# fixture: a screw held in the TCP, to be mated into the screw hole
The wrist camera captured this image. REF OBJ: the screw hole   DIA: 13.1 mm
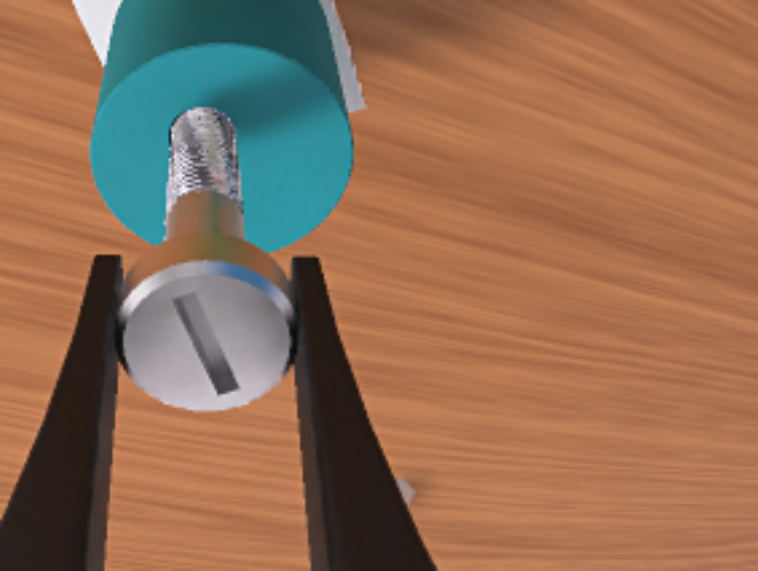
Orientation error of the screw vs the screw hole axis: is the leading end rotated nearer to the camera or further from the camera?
Further
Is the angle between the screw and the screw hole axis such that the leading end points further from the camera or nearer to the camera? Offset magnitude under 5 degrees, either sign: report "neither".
Further
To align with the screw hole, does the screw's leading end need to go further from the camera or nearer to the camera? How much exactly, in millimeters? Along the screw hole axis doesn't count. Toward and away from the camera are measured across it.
Further, 3 mm
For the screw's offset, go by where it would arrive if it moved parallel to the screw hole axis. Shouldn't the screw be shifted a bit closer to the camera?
No
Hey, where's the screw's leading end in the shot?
(203, 135)
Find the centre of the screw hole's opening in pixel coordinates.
(203, 136)
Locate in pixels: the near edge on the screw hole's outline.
(203, 107)
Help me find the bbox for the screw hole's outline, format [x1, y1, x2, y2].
[168, 107, 237, 165]
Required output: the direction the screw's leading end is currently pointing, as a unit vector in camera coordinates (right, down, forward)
[-0.06, -0.36, 0.93]
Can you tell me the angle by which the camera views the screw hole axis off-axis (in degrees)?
34 degrees
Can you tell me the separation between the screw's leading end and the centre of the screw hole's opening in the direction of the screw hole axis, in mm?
5 mm
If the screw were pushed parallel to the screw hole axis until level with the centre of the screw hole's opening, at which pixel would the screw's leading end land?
(203, 121)
